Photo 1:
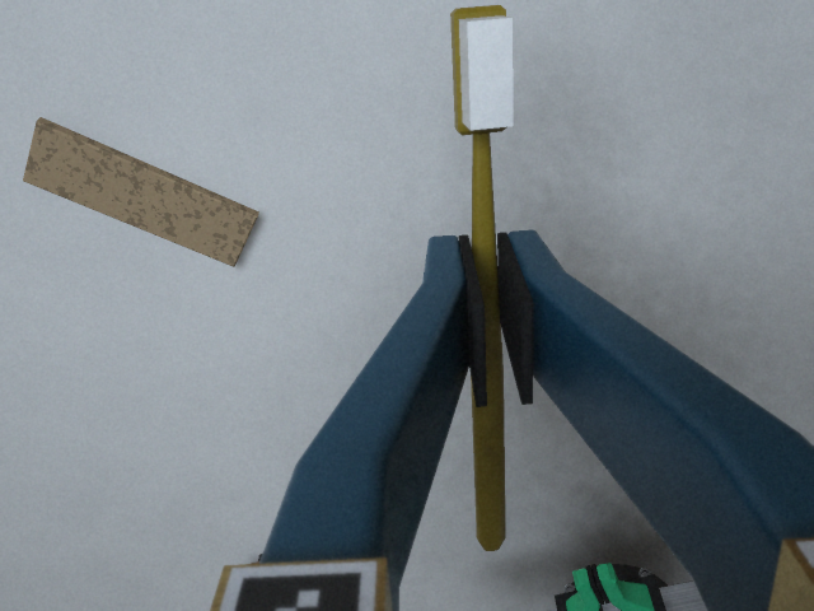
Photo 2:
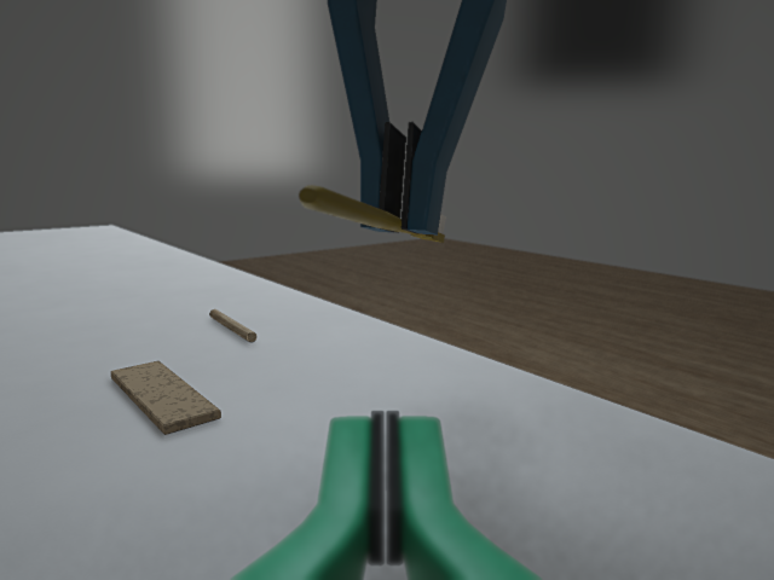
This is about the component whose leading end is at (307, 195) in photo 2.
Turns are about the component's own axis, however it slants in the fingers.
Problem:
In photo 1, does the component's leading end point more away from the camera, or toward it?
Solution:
away
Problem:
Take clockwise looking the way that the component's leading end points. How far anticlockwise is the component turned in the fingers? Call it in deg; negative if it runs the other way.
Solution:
7
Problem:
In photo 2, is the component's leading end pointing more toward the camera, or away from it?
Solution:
toward
